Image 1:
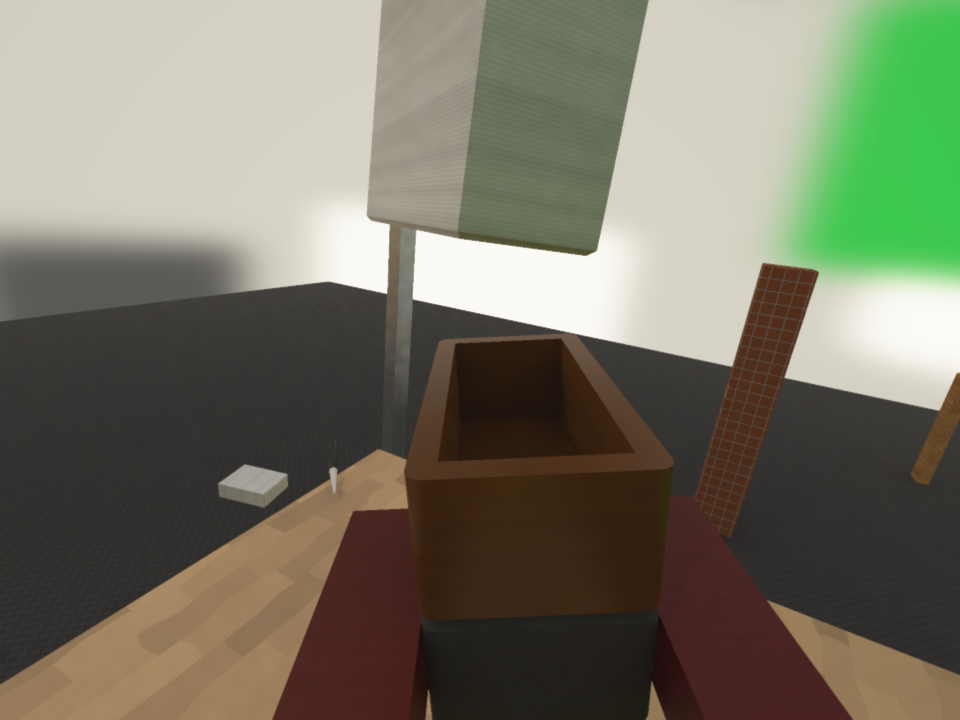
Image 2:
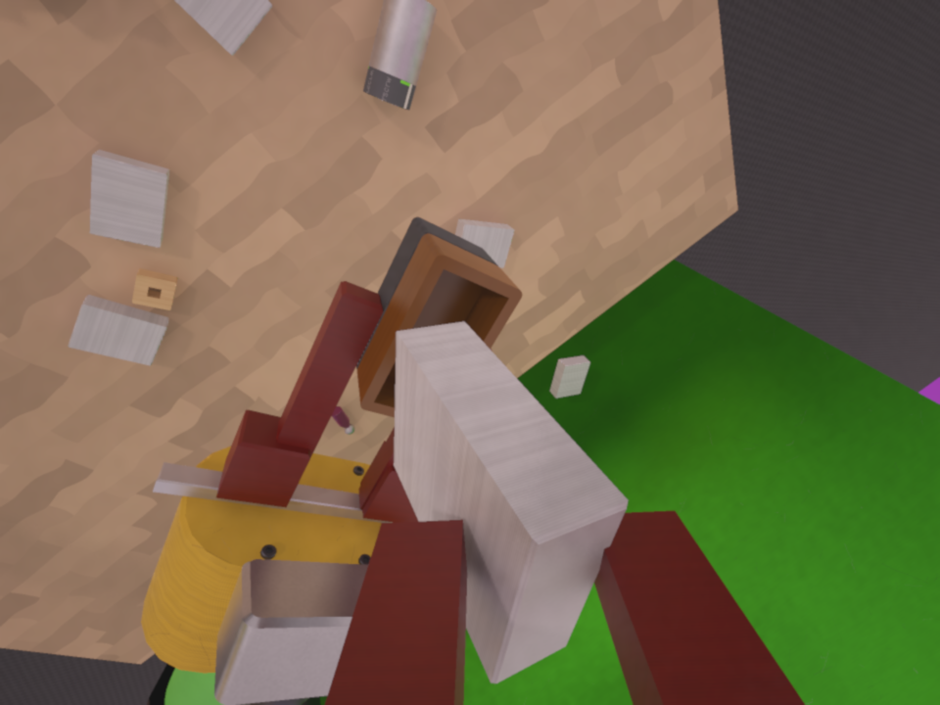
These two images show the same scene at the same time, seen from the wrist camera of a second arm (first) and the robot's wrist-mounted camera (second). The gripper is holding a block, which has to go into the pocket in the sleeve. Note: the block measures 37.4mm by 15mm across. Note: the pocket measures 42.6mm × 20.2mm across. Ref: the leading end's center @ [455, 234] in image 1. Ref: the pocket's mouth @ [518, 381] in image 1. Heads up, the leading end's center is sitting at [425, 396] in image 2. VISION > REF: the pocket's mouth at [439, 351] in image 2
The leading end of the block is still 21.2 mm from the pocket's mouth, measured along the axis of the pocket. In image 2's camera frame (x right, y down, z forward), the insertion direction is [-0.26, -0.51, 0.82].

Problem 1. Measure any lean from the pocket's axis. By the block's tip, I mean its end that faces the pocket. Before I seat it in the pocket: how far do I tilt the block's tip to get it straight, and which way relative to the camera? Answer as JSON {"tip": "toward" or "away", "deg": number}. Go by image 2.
{"tip": "away", "deg": 6}
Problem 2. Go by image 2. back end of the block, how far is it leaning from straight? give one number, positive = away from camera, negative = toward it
+6°
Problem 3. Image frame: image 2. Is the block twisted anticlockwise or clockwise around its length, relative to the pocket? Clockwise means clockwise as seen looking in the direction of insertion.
anticlockwise
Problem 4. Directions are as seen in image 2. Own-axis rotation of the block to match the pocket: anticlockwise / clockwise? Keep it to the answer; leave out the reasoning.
clockwise
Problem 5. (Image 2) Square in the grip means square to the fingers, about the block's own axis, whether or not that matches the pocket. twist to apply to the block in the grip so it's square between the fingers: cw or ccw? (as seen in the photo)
ccw
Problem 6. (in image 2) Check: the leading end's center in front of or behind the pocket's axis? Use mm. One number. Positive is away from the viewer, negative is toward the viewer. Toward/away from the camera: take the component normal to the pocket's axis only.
-3.7
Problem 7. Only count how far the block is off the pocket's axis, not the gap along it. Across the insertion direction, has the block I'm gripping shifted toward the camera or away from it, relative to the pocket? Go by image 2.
It has shifted toward the camera.
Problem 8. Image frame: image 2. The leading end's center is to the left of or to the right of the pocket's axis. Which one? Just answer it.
left
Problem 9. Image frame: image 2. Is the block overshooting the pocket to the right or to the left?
left
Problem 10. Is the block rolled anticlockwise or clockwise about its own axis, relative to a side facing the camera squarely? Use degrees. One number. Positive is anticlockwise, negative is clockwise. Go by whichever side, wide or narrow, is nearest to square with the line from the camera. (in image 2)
-27
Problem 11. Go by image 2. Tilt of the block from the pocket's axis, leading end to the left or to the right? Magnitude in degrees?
left, 10°
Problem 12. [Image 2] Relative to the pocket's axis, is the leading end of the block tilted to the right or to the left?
left
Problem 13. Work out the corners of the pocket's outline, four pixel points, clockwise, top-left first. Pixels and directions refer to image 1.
[455, 343], [561, 338], [635, 452], [437, 461]
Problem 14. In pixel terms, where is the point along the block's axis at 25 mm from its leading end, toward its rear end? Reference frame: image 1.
[484, 5]
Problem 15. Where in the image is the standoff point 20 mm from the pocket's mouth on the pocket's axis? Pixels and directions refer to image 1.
[515, 240]
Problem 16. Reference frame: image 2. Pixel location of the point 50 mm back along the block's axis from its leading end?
[551, 599]
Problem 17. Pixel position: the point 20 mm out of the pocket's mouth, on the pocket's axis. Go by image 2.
[457, 394]
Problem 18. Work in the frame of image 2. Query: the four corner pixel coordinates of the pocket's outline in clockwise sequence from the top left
[443, 269], [509, 298], [436, 419], [373, 402]
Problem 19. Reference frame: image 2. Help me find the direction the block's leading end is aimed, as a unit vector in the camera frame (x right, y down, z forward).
[-0.44, -0.52, 0.73]
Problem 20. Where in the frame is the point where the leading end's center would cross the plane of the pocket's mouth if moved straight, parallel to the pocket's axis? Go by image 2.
[411, 349]
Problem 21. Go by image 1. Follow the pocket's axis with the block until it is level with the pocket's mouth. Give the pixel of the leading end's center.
[465, 389]
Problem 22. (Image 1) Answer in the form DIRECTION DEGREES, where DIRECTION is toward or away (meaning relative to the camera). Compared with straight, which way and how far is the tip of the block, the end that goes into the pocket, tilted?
toward 3
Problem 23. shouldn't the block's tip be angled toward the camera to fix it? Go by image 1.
no
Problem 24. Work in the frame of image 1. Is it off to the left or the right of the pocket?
left
